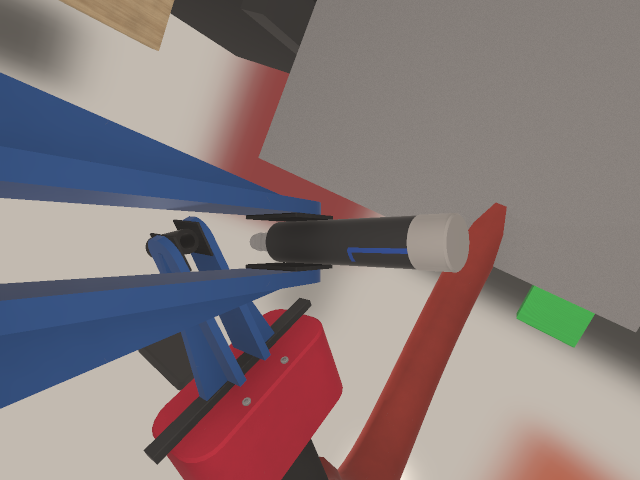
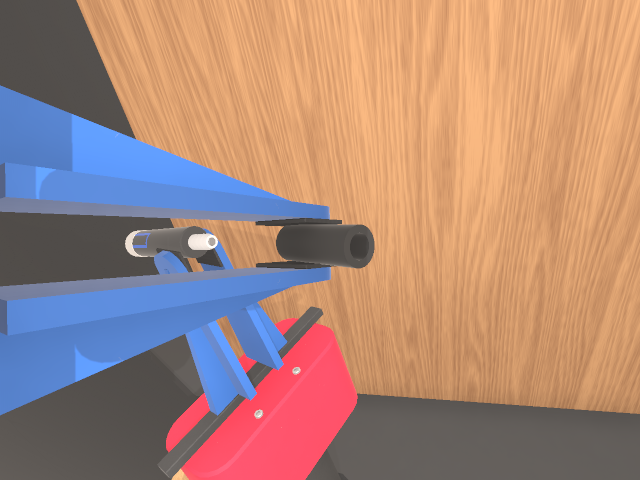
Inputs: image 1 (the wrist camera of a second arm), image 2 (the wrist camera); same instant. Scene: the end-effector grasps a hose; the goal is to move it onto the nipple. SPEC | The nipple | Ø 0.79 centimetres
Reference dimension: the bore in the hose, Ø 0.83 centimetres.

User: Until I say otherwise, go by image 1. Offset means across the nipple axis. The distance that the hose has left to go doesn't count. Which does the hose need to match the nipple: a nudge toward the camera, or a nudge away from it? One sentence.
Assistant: It needs a nudge away from the camera.
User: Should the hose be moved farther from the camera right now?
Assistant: Yes
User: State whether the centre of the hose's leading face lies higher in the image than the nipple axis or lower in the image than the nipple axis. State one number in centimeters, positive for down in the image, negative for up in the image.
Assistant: 0.0
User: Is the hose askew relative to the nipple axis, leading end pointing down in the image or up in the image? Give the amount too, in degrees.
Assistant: up, 6°
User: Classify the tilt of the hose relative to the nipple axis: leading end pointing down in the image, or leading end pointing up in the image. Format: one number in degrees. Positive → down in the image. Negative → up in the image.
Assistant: -6
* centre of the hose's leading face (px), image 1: (187, 241)
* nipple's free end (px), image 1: (255, 241)
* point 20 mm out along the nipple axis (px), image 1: (228, 241)
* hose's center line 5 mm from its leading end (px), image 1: (182, 242)
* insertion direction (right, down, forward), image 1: [0.73, 0.00, -0.68]
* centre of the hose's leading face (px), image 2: (290, 242)
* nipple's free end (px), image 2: (211, 241)
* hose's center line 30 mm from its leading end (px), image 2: (347, 245)
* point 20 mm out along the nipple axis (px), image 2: (236, 241)
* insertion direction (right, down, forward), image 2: [-0.71, 0.02, 0.71]
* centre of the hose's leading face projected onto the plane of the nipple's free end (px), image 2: (213, 243)
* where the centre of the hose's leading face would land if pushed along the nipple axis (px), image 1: (252, 241)
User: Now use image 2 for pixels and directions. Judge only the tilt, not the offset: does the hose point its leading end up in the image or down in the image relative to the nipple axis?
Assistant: up
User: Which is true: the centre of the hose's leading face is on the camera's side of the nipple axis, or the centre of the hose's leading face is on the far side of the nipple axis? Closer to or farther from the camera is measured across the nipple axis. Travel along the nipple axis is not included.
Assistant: far side
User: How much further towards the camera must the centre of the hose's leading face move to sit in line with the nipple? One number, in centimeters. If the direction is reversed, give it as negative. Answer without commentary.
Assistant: +0.1
